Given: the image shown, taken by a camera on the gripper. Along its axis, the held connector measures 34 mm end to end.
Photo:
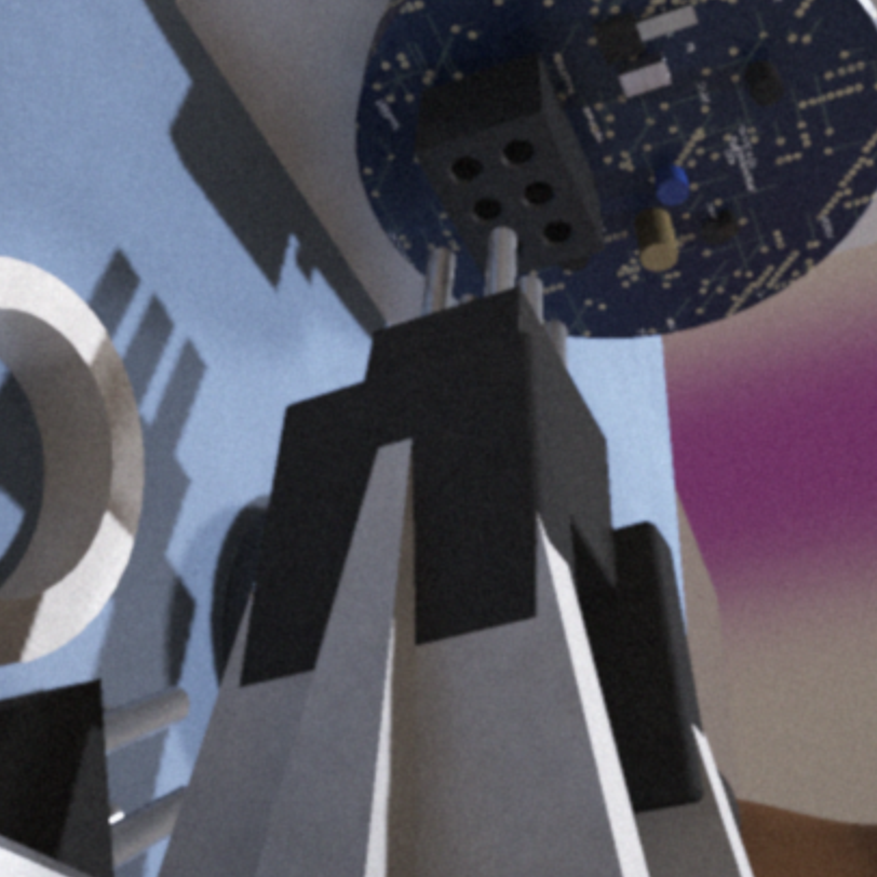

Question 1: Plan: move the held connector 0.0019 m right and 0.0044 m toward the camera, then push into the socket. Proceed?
No. That move goes the wrong way. Swing the held connector's tail end 2° right and 3° away from the camera, pivoting on its tip. Roll it 2° clockwise, as seen from its tail end. Shift the held connector 0.0019 m right and 0.0044 m away from the camera. Then push it straight in.
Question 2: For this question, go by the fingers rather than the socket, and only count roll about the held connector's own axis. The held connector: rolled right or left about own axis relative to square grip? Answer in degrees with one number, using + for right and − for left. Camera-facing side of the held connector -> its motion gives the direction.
0
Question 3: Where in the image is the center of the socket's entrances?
(512, 203)
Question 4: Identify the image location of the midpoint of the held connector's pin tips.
(499, 294)
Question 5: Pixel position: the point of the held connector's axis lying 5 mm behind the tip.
(497, 323)
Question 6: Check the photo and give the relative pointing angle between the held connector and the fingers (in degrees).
6
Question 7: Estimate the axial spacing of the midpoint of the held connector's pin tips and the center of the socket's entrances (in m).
0.0229
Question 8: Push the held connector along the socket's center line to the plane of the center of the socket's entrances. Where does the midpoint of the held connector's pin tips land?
(499, 179)
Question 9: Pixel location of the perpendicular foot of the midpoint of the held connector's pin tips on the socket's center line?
(514, 319)
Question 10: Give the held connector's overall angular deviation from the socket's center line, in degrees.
4
